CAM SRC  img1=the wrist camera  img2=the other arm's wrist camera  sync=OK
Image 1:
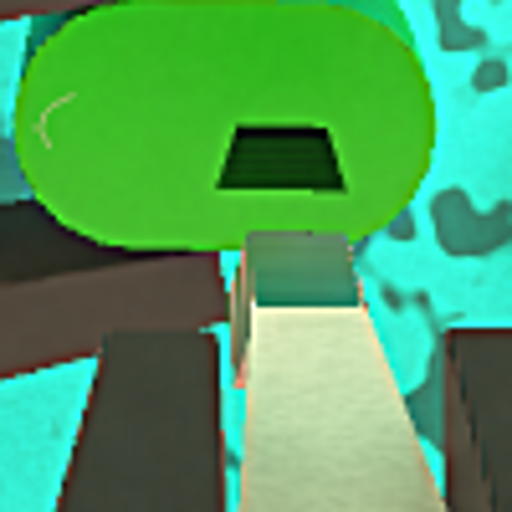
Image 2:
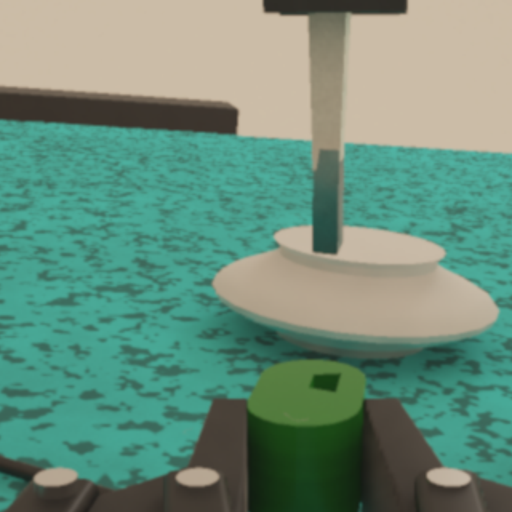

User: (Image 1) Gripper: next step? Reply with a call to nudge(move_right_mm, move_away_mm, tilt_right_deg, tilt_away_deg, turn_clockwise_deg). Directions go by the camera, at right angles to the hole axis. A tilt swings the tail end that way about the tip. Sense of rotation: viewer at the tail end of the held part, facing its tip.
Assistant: nudge(0.0, -0.2, 0, 0, 0)
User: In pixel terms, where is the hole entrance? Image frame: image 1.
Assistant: (281, 158)
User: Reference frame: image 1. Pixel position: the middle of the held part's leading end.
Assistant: (296, 262)
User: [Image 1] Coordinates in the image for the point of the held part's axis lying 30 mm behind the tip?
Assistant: (327, 470)
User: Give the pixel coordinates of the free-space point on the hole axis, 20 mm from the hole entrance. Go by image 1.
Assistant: (296, 259)
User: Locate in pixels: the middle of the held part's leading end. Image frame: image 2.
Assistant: (327, 249)
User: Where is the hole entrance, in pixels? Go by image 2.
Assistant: (324, 381)
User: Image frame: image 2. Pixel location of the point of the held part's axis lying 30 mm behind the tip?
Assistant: (329, 33)
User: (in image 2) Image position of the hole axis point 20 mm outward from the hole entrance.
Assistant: (326, 249)
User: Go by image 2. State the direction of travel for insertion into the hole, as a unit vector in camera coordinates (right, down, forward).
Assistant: [0.01, 0.97, 0.22]
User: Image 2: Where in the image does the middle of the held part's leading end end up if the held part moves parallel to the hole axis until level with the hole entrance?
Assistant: (325, 381)
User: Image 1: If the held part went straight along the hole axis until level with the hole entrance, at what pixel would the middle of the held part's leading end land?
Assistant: (281, 160)
